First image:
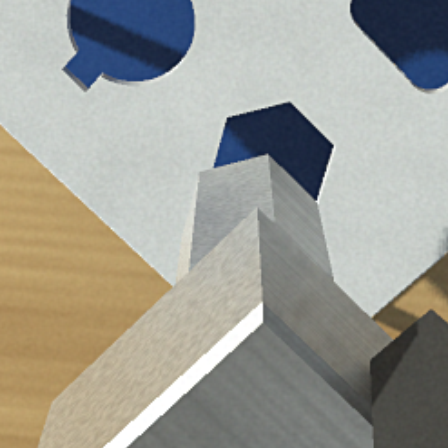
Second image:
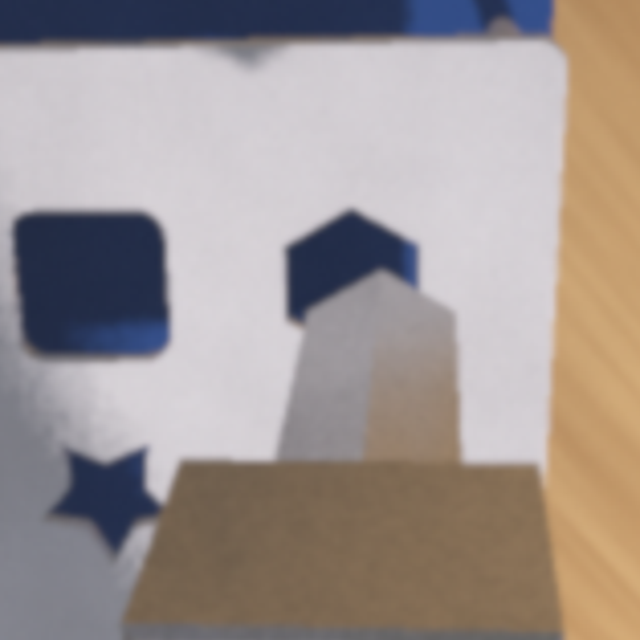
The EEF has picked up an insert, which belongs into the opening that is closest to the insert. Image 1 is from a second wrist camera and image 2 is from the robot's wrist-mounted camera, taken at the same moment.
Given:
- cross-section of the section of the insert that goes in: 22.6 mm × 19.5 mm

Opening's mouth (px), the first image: (272, 162)
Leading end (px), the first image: (249, 220)
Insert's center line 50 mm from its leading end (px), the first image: (252, 332)
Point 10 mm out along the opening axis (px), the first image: (271, 178)
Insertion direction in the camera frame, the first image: [0.05, -0.39, 0.92]
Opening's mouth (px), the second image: (351, 283)
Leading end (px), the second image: (381, 352)
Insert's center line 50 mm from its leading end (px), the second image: (367, 515)
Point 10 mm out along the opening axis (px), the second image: (352, 305)
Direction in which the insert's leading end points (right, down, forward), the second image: [0.08, -0.45, 0.89]
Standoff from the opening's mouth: 27.0 mm
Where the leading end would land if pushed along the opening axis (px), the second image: (376, 289)
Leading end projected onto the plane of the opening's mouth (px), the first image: (254, 173)
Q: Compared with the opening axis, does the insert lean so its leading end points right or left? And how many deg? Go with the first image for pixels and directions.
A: Left, 2°
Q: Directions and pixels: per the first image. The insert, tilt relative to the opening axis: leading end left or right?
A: Left
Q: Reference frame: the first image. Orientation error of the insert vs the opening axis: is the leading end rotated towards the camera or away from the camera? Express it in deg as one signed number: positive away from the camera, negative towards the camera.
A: +2
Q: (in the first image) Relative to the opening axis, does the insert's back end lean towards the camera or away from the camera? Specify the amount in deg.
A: Towards, 2°
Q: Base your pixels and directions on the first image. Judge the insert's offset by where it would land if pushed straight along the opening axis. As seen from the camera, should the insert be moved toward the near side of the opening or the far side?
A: near
